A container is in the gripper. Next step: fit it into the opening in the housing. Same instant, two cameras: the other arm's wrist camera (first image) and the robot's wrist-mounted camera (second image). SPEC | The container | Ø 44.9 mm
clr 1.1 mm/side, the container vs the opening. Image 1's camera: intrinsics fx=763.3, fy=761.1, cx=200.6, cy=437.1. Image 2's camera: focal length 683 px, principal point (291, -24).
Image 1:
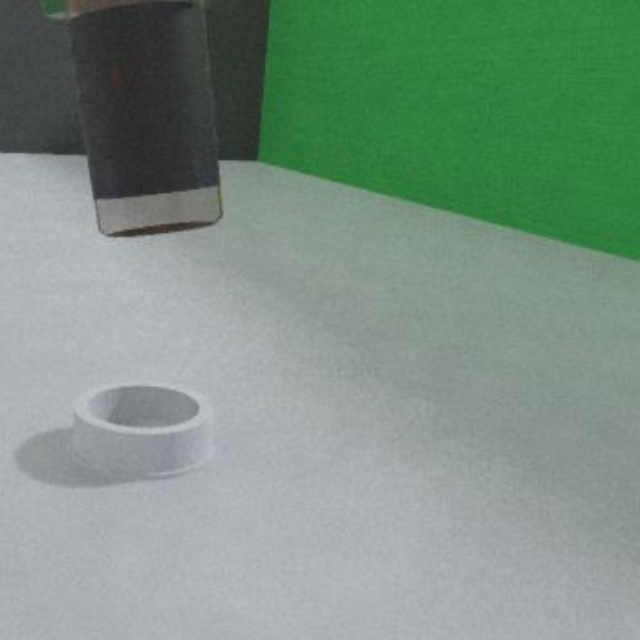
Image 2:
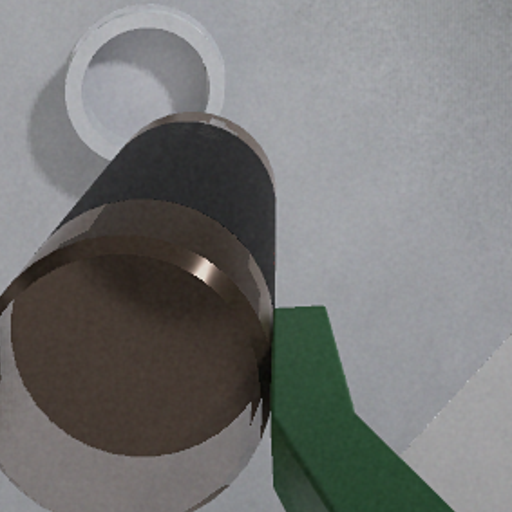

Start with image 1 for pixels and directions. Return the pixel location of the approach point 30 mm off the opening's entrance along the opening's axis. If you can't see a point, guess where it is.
(145, 336)
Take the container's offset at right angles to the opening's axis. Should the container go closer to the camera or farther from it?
Farther
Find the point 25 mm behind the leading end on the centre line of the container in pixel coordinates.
(152, 154)
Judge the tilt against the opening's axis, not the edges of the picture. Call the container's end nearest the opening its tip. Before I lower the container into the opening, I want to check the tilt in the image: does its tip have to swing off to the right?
No
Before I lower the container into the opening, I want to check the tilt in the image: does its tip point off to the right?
Yes
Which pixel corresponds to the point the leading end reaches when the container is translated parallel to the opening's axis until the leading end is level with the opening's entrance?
(155, 423)
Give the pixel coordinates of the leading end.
(161, 229)
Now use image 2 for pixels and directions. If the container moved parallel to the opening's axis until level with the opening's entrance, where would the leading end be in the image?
(182, 125)
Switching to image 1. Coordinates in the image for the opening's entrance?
(143, 405)
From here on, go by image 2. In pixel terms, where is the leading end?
(193, 192)
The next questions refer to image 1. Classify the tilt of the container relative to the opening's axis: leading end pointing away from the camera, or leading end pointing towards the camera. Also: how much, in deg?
5° towards
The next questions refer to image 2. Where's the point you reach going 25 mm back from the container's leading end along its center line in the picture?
(179, 229)
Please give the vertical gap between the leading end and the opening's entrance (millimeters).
75.8
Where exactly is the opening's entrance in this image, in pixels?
(146, 90)
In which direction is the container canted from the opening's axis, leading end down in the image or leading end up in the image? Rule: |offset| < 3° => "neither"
neither
